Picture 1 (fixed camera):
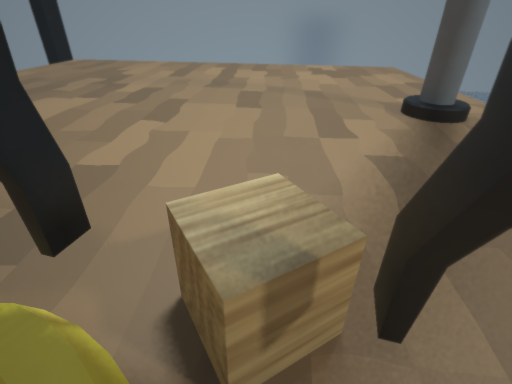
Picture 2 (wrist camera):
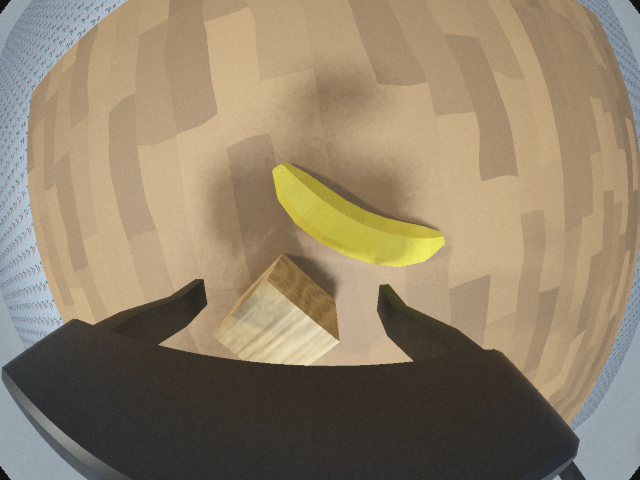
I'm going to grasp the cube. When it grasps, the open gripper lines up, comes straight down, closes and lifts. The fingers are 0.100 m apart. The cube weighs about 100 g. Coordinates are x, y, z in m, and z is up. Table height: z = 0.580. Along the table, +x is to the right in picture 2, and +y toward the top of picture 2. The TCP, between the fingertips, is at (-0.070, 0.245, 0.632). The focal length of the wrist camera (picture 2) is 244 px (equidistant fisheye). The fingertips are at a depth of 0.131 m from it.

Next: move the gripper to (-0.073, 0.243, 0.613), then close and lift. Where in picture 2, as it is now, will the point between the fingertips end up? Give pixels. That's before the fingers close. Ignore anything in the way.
(287, 288)

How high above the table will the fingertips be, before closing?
0.033 m

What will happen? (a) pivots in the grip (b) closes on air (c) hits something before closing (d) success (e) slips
e

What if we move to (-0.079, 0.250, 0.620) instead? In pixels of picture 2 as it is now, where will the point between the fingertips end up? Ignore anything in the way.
(274, 280)
